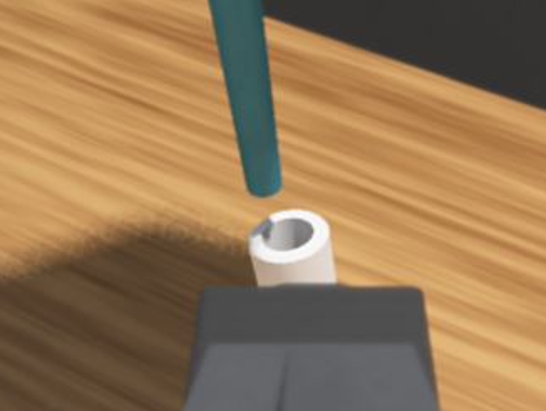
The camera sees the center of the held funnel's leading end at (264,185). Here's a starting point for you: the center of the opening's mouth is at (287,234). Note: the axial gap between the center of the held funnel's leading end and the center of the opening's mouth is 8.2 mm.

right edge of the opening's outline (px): (314,228)
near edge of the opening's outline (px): (291,250)
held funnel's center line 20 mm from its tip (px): (247,76)
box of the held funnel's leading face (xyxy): [246, 173, 282, 197]
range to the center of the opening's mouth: 15.6 cm
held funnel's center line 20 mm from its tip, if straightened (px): (239,69)
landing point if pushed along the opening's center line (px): (273,225)

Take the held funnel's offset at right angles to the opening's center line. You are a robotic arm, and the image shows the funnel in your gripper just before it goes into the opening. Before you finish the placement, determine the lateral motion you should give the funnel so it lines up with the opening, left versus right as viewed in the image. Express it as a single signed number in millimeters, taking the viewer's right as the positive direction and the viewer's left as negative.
+2.3 mm

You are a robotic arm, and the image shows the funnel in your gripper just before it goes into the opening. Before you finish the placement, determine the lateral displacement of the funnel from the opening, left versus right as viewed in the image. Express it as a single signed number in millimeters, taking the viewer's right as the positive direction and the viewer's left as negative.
-2.3 mm

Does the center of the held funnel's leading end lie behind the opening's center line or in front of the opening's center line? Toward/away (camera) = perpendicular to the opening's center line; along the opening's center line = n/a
behind

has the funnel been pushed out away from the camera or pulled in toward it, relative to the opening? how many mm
pushed out away from the camera, 3.4 mm

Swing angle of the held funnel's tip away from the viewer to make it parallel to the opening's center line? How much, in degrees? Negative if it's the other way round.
-6
